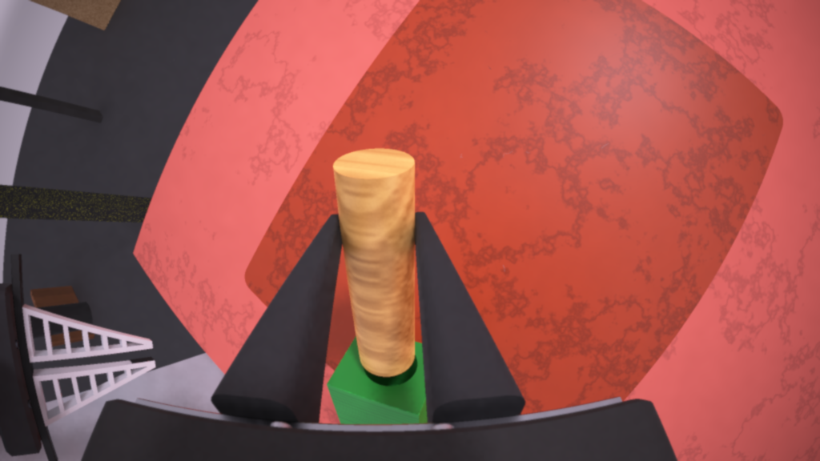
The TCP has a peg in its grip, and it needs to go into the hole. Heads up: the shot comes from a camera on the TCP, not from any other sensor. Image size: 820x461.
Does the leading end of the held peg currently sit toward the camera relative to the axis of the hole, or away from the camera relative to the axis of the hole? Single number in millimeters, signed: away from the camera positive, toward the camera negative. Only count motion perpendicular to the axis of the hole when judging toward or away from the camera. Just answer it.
-1.1
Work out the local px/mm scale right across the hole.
1.7
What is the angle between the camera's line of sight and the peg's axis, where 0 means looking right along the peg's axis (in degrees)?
38.3
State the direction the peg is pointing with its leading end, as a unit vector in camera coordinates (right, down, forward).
[0.01, 0.84, 0.54]
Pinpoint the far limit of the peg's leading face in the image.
(385, 334)
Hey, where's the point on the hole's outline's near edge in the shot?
(392, 386)
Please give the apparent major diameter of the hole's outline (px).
54
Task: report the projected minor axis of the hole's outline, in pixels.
43
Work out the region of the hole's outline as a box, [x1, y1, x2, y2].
[363, 342, 417, 386]
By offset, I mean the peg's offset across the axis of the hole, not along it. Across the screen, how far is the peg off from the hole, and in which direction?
1.3 mm to the left
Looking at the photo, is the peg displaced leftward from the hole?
Yes
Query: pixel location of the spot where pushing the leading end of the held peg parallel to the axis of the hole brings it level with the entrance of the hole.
(388, 365)
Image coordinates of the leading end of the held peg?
(387, 354)
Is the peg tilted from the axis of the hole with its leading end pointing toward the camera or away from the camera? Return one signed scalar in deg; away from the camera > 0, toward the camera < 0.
-1.6
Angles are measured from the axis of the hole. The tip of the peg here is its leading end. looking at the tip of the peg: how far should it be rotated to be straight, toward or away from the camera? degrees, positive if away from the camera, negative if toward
+1.6°
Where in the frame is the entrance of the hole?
(390, 363)
